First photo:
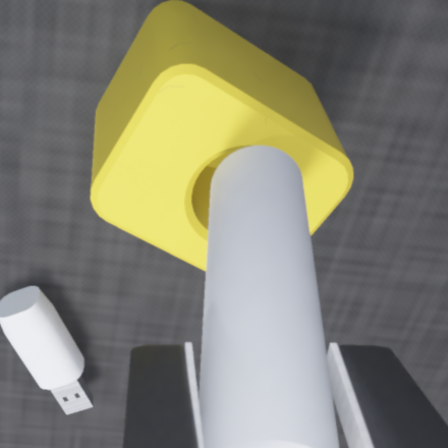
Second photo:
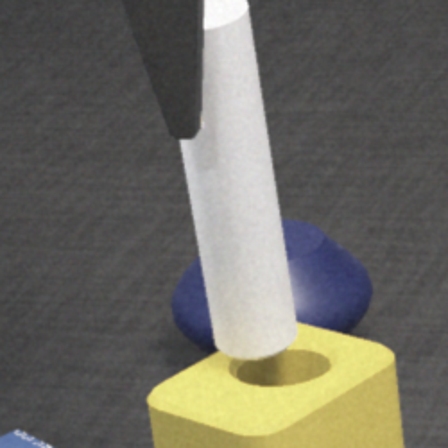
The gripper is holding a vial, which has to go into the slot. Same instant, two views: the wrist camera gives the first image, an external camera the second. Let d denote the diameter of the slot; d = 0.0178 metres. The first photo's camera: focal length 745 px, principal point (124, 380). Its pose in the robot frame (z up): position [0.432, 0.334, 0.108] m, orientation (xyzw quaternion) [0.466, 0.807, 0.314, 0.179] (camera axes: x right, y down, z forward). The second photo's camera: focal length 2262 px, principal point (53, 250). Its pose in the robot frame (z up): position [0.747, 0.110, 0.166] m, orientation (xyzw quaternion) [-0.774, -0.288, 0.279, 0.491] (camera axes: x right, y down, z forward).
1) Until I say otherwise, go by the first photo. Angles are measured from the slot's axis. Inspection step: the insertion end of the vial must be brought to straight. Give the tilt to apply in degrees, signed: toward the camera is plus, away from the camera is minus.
2°

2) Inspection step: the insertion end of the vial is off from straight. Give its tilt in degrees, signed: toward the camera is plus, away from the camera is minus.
-2°

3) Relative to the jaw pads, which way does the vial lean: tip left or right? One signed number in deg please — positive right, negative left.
+7

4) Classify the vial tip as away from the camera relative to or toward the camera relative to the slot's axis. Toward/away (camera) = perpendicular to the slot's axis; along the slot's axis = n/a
Toward

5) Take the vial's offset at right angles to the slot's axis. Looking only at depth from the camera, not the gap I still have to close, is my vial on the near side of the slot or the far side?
It's on the near side.

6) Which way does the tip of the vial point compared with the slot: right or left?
Right

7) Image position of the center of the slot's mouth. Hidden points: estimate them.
(241, 199)

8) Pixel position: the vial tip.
(256, 186)

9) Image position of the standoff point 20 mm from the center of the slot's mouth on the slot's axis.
(256, 261)

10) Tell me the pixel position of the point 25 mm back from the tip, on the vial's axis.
(259, 267)

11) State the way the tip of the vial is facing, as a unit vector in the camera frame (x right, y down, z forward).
[0.11, -0.67, 0.73]

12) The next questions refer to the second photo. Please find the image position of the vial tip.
(257, 340)

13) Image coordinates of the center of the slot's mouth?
(282, 362)

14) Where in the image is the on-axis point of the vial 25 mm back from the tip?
(237, 223)

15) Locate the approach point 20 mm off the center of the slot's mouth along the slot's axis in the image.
(270, 264)

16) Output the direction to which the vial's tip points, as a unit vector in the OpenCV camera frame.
[0.18, 0.87, 0.46]

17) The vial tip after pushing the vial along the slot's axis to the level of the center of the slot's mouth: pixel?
(259, 359)

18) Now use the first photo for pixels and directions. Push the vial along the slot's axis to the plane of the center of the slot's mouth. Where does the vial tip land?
(253, 175)
